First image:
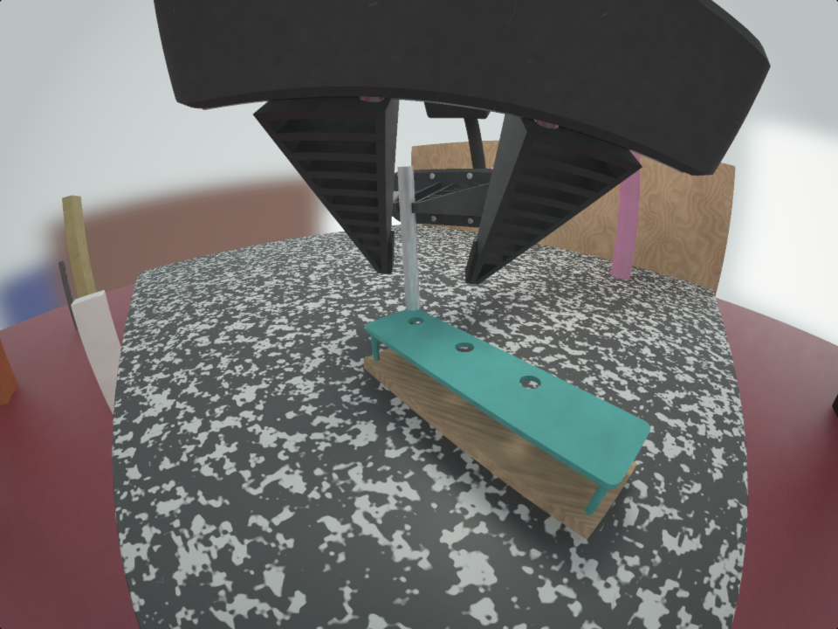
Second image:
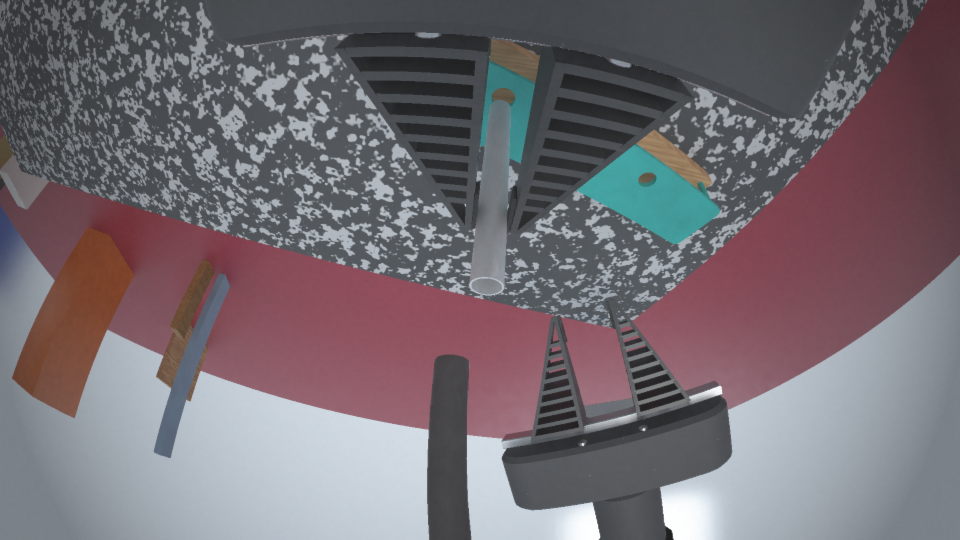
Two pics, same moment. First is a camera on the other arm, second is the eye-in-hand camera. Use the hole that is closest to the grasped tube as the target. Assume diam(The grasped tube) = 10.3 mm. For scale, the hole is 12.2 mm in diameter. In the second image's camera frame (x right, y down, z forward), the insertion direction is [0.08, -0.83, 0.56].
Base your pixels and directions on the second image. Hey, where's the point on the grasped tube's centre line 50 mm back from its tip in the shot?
(495, 174)
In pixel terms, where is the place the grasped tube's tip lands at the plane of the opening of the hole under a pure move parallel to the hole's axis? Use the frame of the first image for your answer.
(413, 320)
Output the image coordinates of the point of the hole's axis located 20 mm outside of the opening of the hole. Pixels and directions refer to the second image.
(502, 118)
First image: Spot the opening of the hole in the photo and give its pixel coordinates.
(415, 320)
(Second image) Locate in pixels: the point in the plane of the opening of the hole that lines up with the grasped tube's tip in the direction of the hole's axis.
(500, 98)
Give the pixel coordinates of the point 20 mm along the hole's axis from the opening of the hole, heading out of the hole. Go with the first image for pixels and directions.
(414, 295)
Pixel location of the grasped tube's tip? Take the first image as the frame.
(413, 307)
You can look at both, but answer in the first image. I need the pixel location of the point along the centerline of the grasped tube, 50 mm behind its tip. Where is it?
(409, 239)
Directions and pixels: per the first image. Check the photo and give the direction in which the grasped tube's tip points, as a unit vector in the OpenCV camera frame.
[0.04, 0.90, 0.43]
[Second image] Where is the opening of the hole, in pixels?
(503, 98)
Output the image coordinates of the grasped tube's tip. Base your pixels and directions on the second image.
(500, 109)
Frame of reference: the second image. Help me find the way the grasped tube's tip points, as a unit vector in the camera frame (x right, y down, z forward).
[0.08, -0.83, 0.56]
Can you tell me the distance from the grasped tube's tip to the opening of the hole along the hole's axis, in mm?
10.8 mm
